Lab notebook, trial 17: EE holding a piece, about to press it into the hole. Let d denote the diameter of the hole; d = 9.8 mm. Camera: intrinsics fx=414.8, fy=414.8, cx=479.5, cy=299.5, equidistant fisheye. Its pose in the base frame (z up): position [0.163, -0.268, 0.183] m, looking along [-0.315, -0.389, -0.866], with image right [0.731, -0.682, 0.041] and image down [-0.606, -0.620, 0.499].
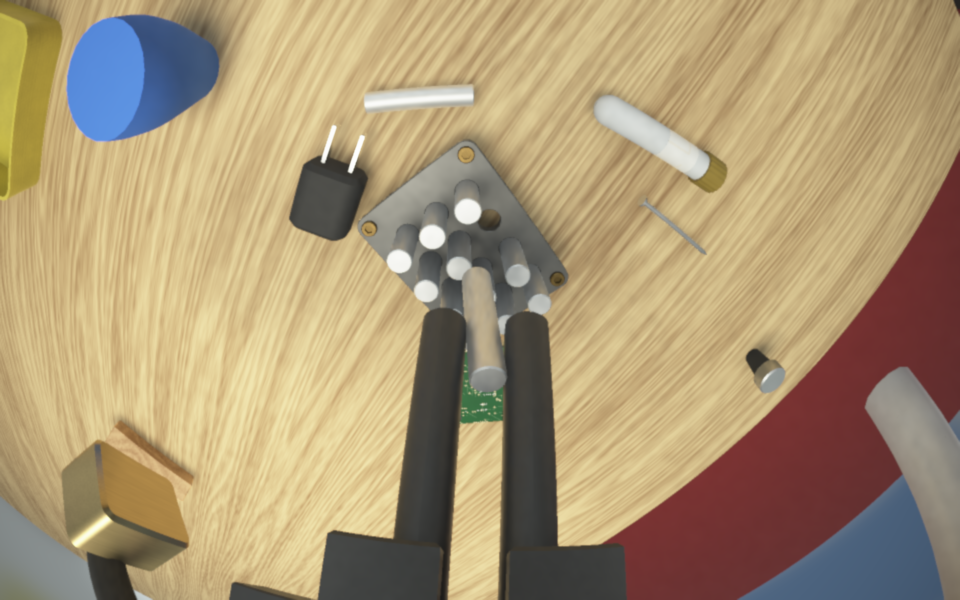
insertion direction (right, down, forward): [-0.04, -0.50, 0.87]
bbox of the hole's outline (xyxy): [477, 209, 500, 231]
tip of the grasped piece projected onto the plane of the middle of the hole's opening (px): [472, 231]
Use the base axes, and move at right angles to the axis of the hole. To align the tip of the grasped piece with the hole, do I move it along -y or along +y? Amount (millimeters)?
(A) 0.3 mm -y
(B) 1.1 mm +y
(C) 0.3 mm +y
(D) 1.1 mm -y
D
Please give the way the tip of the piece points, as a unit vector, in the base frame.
[0.06, 0.11, -0.99]
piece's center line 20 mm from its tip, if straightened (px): [478, 310]
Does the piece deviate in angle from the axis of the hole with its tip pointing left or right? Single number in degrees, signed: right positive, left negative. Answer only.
-1.0
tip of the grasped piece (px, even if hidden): [476, 278]
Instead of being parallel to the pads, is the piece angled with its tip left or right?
left
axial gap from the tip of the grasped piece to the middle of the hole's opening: 43.6 mm
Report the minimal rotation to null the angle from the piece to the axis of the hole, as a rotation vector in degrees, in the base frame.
[-6, 3, 0]
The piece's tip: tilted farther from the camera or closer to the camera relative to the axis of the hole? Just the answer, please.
closer
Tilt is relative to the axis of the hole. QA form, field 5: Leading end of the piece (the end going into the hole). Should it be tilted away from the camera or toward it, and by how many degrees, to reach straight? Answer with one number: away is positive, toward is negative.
6.8°
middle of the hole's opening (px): [489, 220]
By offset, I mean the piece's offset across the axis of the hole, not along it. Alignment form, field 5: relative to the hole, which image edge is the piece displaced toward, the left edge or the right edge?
Left edge
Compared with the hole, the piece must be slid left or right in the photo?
Right
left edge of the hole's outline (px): [477, 222]
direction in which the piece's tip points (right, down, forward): [-0.07, -0.60, 0.80]
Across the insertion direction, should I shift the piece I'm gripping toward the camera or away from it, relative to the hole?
I should shift it toward the camera.
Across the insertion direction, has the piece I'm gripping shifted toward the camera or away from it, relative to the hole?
It has shifted away from the camera.
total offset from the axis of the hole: 8.6 mm
